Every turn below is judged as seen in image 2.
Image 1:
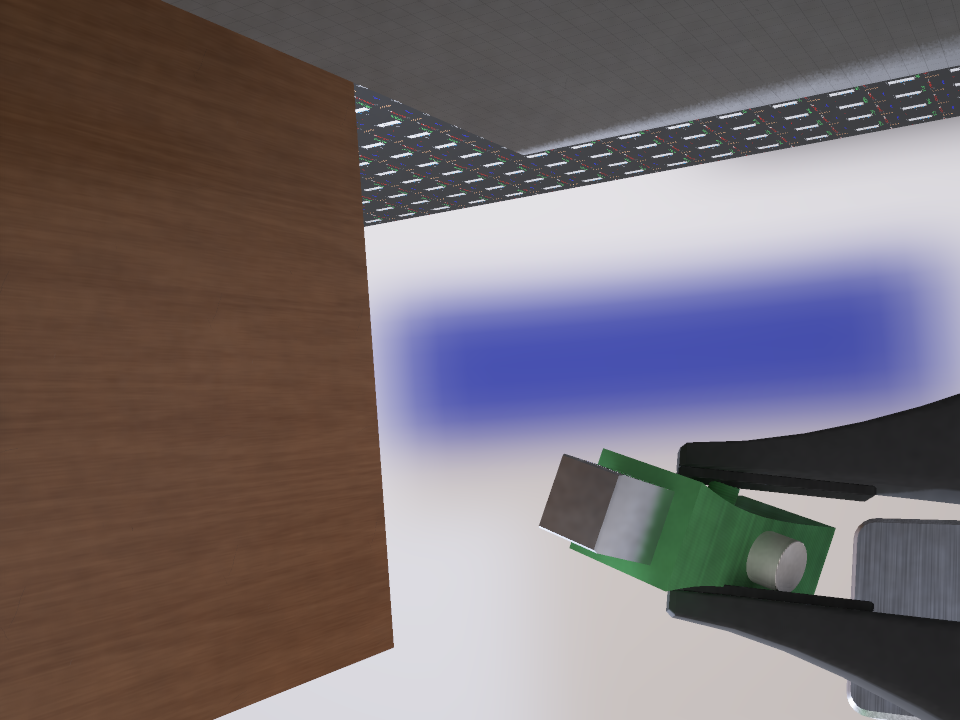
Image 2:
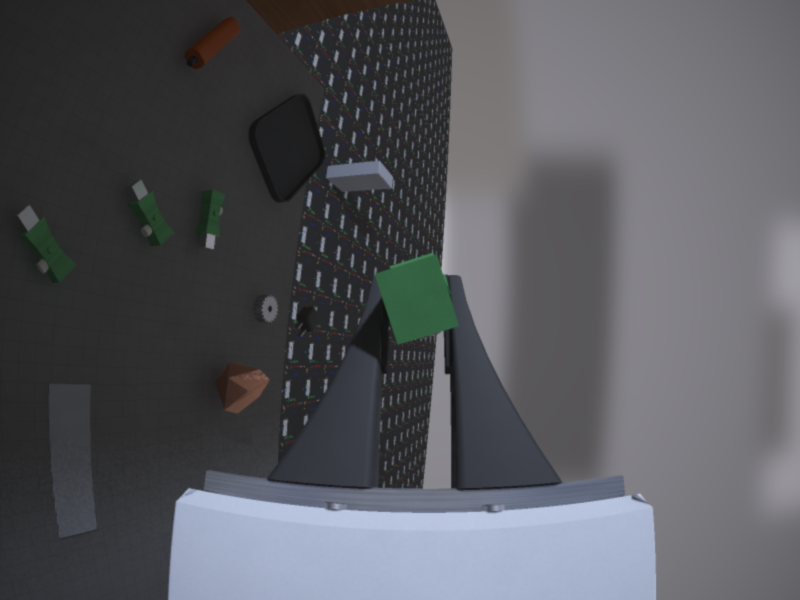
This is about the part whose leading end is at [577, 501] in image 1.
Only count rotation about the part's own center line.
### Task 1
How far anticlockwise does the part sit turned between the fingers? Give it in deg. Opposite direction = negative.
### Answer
18
